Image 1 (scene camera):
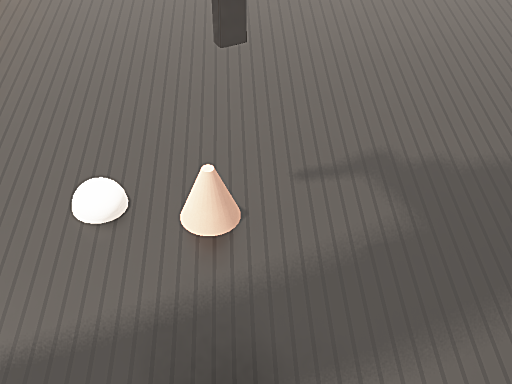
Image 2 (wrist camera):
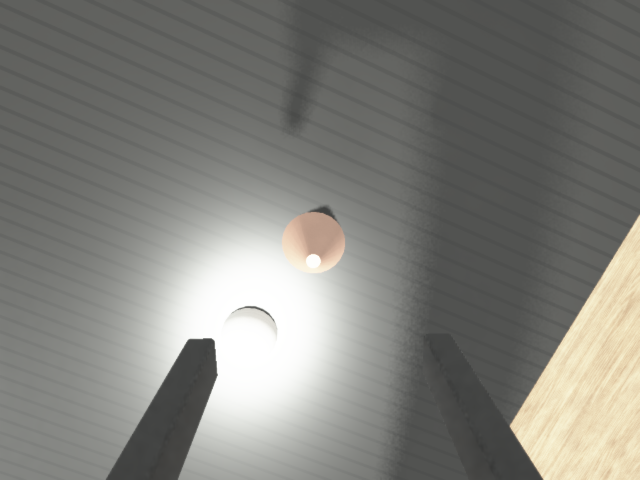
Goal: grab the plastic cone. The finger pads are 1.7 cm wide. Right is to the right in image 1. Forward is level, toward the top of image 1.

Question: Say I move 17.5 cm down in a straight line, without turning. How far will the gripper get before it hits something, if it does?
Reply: About 16.9 cm
